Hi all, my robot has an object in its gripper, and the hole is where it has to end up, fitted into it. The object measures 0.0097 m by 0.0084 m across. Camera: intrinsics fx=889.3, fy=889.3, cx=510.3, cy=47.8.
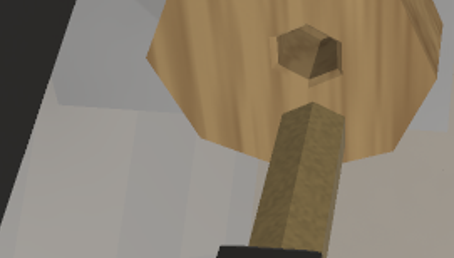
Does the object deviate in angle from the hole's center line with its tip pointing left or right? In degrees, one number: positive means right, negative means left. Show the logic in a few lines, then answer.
Tip at [314, 126]
20 mm back along its center line: [292, 235]
If it were straight, that would be at [284, 235]
The difference has a component of 6.9 px right
At about 8.46 px/mm, that's 6.9 / 8.46 = 0.8 mm
Its rear end leans asin(0.8 / 20) = 2° that way, so its tip points left
Final answer: -2
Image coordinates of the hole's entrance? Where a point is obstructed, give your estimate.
[306, 56]
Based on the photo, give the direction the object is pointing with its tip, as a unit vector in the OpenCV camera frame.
[-0.04, -0.59, 0.81]
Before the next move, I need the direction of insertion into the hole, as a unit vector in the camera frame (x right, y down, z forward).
[0.00, -0.59, 0.81]
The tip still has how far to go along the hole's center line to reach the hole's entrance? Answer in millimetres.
15.7 mm
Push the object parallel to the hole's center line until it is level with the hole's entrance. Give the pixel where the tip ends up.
[333, 58]
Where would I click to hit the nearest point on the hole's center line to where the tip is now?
[284, 123]
